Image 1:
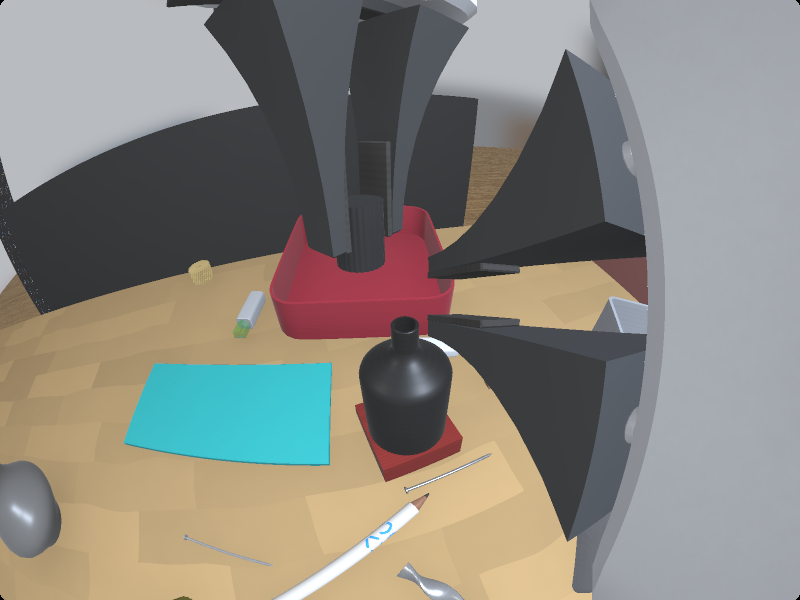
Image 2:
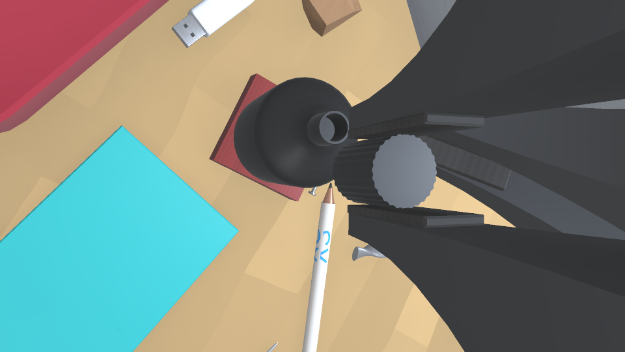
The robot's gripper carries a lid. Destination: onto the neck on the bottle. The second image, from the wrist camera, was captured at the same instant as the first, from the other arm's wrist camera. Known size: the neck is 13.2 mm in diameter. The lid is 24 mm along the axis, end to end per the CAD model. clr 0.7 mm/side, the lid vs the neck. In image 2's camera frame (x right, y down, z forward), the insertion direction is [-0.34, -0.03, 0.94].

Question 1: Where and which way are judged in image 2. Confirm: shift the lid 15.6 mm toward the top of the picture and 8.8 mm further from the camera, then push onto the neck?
Yes. It's already straight, so go ahead.
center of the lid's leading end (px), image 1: [361, 261]
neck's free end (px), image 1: [404, 324]
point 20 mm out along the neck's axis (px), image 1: [404, 287]
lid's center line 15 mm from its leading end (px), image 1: [358, 224]
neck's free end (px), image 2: [334, 127]
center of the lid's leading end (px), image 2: [360, 172]
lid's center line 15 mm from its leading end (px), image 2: [386, 171]
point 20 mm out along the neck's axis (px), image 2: [358, 122]
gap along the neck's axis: 36.6 mm
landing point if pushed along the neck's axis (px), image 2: [316, 170]
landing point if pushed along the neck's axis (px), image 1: [368, 335]
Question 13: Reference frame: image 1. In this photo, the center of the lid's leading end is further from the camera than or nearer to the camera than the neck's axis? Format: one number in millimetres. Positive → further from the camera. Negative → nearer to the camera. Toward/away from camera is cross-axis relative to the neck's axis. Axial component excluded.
-6.5
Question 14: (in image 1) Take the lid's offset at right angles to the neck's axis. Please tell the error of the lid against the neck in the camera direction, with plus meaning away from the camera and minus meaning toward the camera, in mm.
-6.5 mm
